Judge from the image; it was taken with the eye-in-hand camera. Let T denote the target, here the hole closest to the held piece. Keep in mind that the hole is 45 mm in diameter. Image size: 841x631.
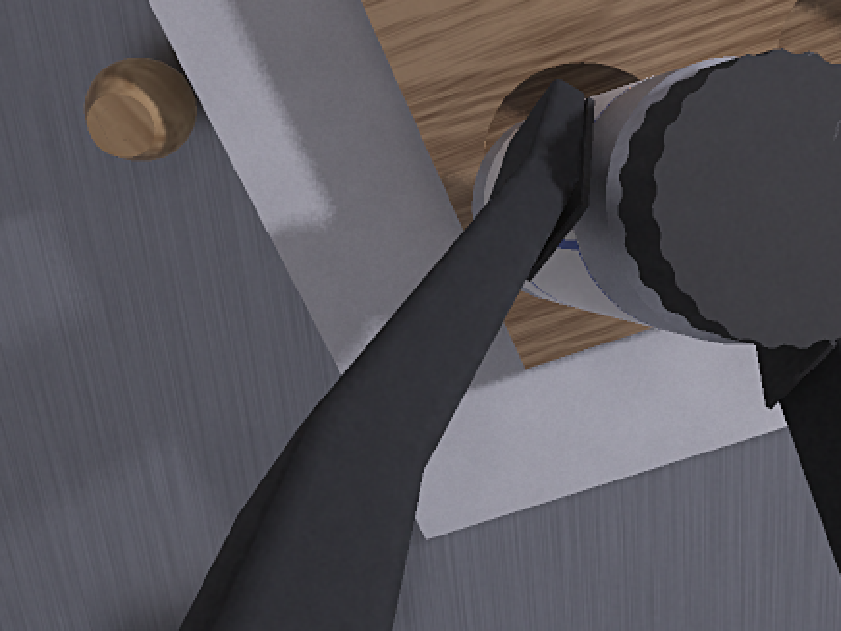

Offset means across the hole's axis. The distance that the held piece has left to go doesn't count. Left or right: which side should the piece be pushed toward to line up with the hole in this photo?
right

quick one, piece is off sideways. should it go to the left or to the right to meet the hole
to the right

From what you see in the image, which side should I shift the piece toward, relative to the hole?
The right

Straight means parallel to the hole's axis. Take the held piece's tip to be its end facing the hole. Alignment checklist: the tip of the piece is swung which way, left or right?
left

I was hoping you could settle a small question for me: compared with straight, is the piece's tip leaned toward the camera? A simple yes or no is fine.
No

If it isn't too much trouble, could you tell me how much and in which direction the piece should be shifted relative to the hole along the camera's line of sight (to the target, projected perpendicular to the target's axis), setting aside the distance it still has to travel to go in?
1.9 mm toward the camera

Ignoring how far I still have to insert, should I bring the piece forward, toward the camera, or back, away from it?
I should bring it forward.

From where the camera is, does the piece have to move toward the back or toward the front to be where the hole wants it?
front
